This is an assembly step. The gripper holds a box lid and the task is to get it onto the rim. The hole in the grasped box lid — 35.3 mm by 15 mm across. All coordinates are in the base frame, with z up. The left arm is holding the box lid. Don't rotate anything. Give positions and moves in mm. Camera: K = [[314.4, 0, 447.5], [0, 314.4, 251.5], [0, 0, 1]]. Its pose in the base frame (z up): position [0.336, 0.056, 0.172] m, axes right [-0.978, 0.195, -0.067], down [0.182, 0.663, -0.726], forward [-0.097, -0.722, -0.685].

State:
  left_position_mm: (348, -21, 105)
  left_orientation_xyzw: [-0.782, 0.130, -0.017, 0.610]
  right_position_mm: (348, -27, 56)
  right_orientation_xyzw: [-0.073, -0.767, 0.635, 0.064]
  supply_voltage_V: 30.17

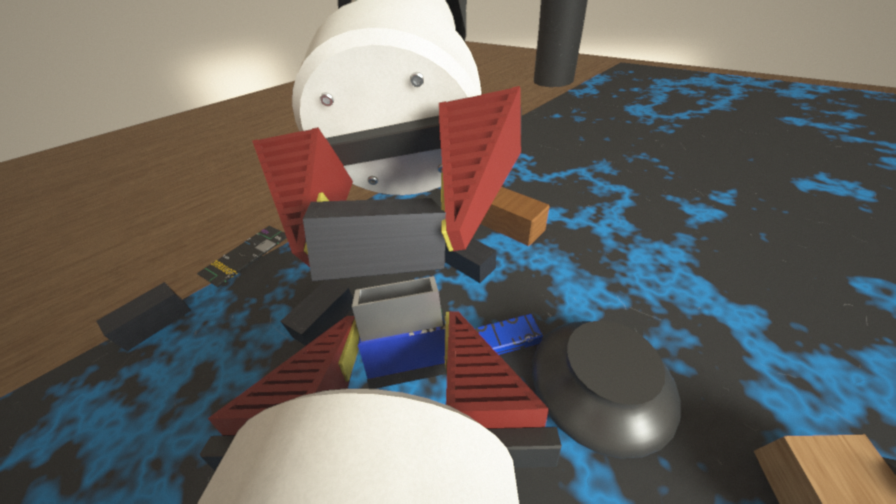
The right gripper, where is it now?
(348, -27, 56)
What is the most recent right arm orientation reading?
[-0.073, -0.767, 0.635, 0.064]
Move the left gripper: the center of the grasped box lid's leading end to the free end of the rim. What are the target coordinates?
(347, -31, 79)
